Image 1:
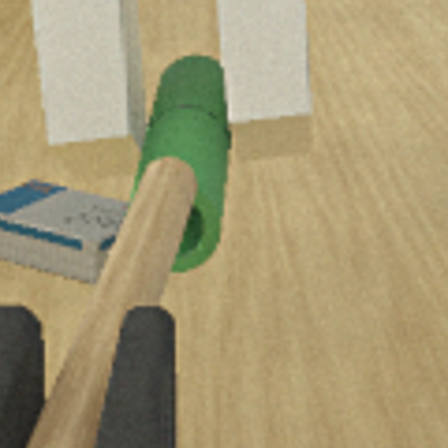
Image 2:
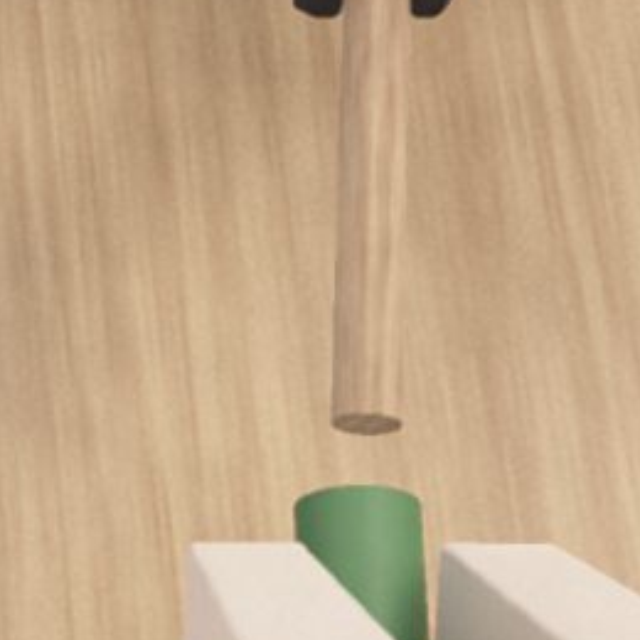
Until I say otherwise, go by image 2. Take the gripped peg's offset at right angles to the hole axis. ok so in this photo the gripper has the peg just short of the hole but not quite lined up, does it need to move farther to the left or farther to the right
farther to the left
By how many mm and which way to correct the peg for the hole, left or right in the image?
0.9 mm left
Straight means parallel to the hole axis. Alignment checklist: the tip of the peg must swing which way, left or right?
right
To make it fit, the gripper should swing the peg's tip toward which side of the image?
Right
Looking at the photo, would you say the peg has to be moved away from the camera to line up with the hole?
Yes
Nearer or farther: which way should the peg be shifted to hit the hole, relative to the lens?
Farther
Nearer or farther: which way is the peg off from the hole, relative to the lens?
Nearer
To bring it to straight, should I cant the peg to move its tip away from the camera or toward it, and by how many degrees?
Tip toward the camera, 4°
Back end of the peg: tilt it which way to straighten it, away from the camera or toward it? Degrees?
Away from the camera, 4°
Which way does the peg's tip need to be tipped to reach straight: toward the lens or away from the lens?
Toward the lens, by 4°.
